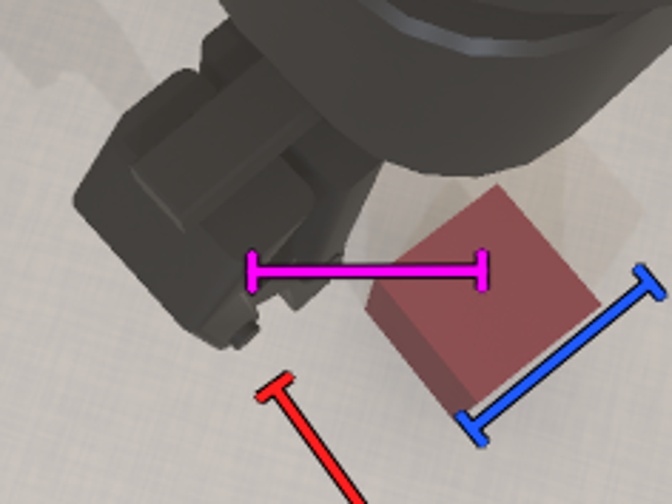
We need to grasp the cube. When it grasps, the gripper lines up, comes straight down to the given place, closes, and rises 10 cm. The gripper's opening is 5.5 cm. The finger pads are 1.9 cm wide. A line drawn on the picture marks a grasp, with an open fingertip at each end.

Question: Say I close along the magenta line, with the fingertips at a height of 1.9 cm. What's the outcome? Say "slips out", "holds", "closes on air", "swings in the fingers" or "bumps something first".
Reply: bumps something first
